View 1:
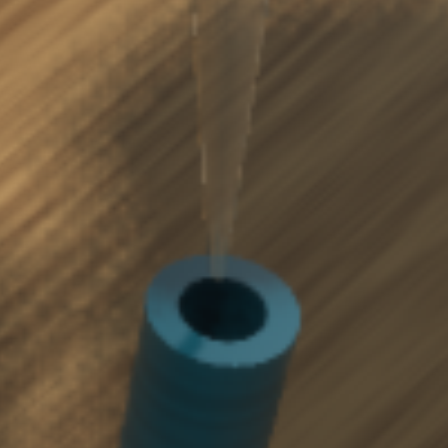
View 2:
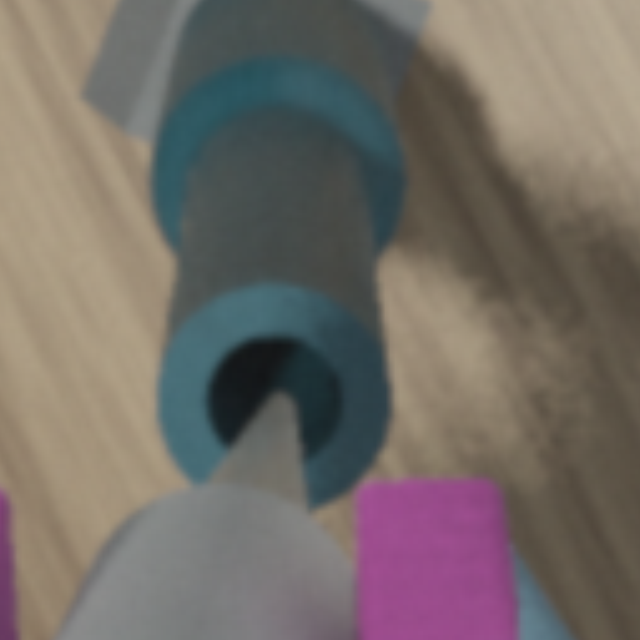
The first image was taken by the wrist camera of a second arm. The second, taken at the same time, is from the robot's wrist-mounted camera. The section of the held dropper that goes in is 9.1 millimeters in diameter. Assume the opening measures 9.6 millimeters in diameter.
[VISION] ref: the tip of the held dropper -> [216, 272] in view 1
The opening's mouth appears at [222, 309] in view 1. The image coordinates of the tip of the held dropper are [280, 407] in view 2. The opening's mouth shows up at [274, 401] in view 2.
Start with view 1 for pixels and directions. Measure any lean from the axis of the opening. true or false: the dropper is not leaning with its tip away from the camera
false
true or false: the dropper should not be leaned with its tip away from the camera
true
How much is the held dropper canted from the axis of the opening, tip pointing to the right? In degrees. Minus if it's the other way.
6.0
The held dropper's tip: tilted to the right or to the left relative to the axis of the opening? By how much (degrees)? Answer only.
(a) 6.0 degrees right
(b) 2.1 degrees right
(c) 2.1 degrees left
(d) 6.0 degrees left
a
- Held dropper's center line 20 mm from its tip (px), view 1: [223, 141]
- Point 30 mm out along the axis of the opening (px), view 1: [270, 94]
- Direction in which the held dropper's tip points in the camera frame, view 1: [0.08, 0.62, 0.78]
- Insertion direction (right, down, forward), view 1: [-0.05, 0.68, 0.73]
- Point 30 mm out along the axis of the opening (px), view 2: [271, 573]
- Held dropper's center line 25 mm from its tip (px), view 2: [259, 487]
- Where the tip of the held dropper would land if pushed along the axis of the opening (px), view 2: [280, 382]
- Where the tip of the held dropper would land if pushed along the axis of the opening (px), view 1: [209, 308]
